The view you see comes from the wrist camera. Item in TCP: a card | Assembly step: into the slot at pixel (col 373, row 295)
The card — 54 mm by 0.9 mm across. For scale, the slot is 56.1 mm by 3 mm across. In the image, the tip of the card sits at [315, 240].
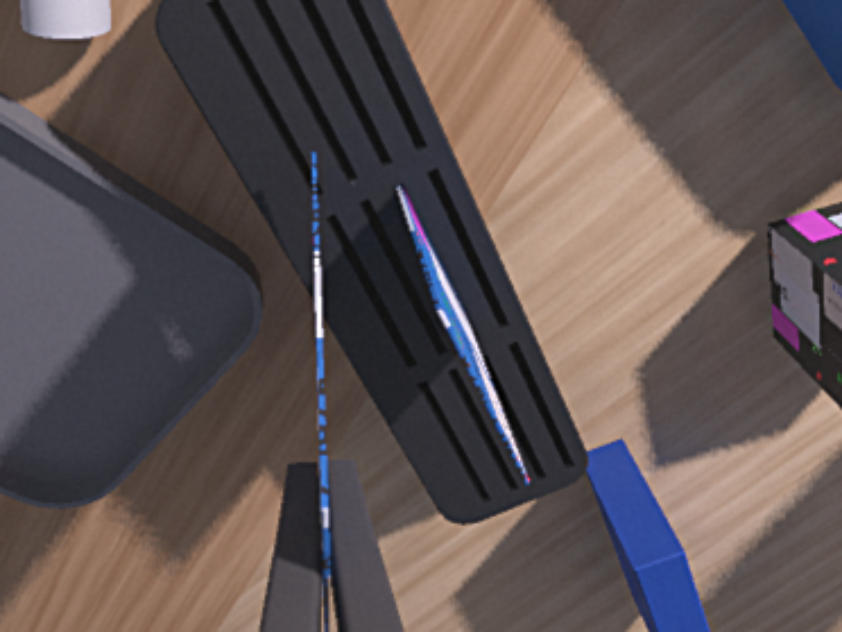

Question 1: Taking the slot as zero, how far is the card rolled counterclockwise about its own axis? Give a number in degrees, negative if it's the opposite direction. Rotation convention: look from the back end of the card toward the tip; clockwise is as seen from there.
-24

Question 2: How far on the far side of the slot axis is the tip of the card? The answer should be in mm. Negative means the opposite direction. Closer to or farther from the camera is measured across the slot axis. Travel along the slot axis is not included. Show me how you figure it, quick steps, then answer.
Tip at [315, 240], slot at [373, 295]
Gap along the axis ≈ 6.7 mm
Pushed straight in, it lands at [314, 226]
Its miss has a component of 77.6 px closer to the camera
Scale that way ≈ 3.17 px/mm
Offset = 77.6 / 3.17 = 24.5 mm
Answer: -24.5

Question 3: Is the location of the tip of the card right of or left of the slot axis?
Left

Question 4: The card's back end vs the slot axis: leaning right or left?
Left

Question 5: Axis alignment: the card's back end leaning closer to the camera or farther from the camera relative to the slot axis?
Farther
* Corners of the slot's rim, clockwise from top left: [324, 218], [335, 213], [417, 364], [408, 368]
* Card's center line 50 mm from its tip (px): [320, 410]
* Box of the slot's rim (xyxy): [324, 213, 417, 368]
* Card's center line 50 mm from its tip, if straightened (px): [329, 376]
